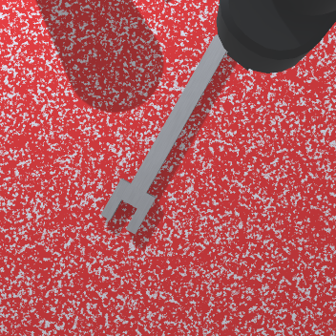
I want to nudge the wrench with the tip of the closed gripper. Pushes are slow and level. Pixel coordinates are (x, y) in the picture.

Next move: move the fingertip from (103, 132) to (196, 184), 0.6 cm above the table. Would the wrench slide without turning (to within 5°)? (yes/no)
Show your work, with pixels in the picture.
In the picture, it goes mostly right.
The center of mass is at (166, 139).
The push's line passes below the center of mass.
Pushing right, below the center of mass, turns it counterclockwise.
Answer: no
